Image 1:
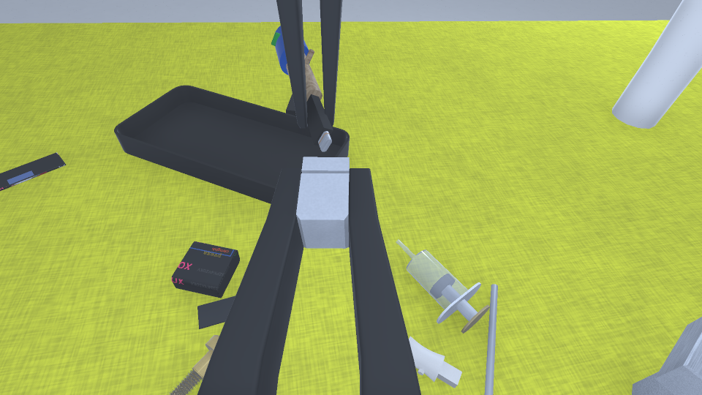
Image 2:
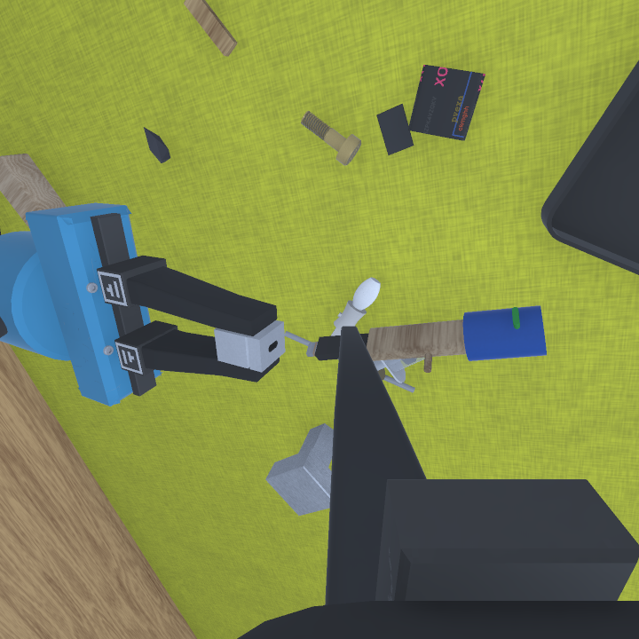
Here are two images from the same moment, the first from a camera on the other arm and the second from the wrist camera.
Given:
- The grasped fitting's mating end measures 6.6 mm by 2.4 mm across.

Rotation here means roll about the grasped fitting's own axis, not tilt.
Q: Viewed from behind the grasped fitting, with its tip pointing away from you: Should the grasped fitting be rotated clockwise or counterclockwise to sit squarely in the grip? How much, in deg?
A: 31° clockwise
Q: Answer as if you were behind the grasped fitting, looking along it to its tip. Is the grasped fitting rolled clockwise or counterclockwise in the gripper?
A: counterclockwise
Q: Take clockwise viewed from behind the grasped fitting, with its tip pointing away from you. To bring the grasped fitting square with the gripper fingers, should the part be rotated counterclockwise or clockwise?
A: clockwise
